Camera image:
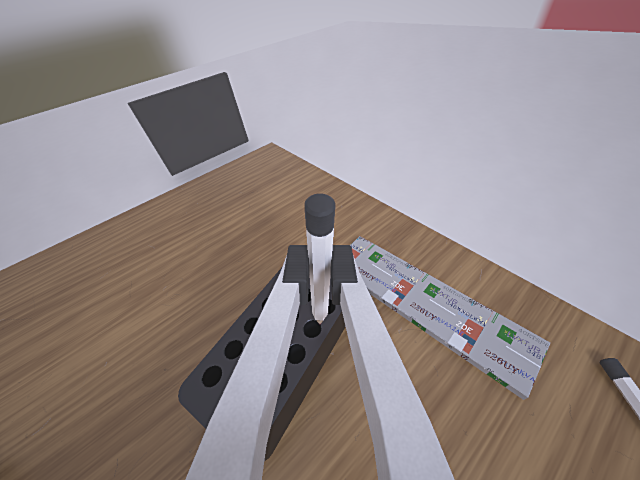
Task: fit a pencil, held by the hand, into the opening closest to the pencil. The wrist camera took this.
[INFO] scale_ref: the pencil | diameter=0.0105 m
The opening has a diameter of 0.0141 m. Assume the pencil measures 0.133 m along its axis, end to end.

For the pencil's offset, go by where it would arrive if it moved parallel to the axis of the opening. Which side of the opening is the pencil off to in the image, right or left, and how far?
Right, 7 mm
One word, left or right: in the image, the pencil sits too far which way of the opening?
right
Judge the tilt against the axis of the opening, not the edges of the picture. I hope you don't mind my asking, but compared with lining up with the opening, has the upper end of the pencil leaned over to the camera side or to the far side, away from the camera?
Camera side
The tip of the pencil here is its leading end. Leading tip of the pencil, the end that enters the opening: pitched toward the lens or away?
Away
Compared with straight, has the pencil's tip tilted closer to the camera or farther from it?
Farther from the camera.
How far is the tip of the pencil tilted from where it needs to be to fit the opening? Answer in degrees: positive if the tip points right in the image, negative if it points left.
-4°
